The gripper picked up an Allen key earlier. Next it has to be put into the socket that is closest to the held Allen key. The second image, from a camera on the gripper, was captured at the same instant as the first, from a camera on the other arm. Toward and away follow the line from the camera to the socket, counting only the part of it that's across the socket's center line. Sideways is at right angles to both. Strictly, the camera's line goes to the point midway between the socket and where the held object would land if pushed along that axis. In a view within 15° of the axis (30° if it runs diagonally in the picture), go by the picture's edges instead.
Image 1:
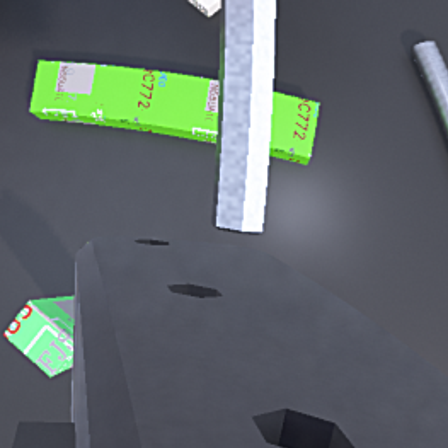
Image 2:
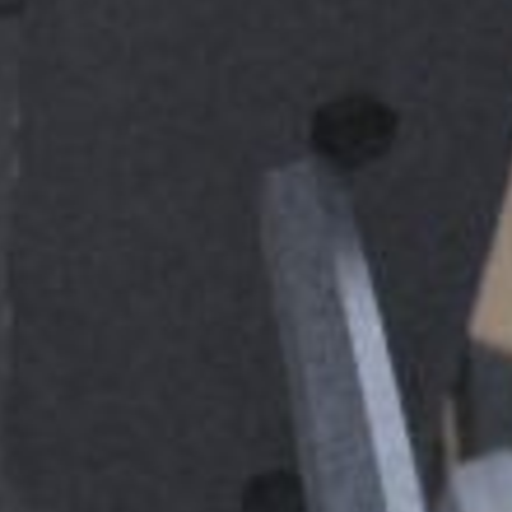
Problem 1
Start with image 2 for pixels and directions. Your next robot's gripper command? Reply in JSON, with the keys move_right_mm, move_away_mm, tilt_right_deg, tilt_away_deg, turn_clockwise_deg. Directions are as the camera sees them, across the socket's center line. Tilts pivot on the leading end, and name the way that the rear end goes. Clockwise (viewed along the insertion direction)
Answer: {"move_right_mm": 4.3, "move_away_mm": 0.4, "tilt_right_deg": -1, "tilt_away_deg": 0, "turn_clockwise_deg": -3}
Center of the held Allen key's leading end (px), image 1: [235, 230]
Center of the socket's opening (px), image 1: [194, 290]
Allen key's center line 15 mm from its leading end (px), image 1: [245, 91]
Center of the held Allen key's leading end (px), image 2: [300, 195]
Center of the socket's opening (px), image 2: [353, 130]
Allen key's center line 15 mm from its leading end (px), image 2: [332, 343]
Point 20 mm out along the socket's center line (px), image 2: [402, 315]
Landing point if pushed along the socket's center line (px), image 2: [288, 139]
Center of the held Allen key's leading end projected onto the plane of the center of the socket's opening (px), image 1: [229, 291]
